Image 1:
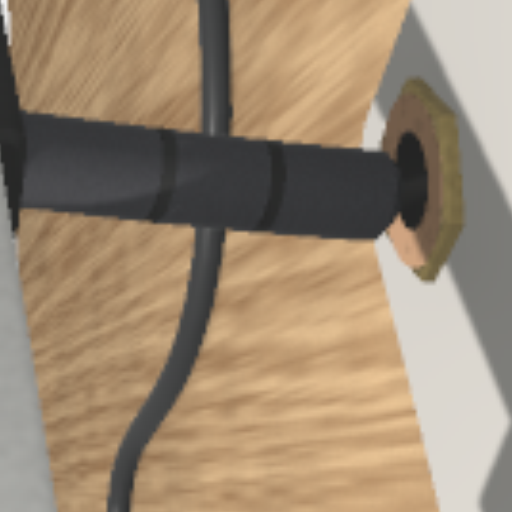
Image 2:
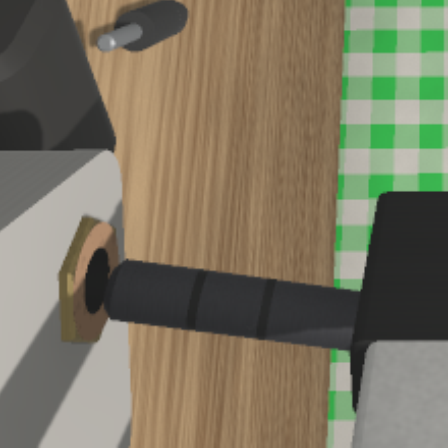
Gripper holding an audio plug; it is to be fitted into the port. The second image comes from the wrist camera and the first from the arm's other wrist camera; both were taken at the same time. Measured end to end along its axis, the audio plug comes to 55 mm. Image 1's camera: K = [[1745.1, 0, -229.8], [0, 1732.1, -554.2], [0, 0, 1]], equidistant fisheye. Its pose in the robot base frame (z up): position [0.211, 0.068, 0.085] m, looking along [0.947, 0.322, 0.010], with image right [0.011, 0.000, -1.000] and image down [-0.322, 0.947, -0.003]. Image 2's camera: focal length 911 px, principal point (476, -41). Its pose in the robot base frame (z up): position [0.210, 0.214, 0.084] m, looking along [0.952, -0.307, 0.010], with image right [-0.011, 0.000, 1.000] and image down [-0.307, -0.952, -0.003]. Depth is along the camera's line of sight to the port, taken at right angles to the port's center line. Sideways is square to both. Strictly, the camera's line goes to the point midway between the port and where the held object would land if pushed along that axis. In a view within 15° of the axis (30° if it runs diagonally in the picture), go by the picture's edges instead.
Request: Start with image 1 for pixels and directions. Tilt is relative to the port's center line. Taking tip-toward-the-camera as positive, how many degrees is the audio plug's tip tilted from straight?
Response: -7 degrees

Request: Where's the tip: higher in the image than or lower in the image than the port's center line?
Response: Lower

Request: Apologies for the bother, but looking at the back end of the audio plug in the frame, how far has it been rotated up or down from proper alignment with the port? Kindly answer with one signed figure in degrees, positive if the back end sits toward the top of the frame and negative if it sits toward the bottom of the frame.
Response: +9°

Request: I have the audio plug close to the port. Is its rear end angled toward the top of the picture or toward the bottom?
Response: Top

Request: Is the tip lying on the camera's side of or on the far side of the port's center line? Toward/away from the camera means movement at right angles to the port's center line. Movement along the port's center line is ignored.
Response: Camera's side
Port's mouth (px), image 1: (410, 180)
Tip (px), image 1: (388, 197)
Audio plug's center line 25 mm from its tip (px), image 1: (35, 160)
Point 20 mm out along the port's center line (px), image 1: (126, 201)
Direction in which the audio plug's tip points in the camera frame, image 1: [0.98, 0.19, 0.02]
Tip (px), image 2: (110, 288)
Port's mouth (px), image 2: (97, 280)
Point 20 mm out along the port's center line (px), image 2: (278, 279)
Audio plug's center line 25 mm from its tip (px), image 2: (338, 318)
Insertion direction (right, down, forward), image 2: [-1.00, 0.00, -0.01]
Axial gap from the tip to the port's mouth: 2.0 mm
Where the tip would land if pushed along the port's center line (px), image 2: (92, 288)
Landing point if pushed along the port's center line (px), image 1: (416, 194)
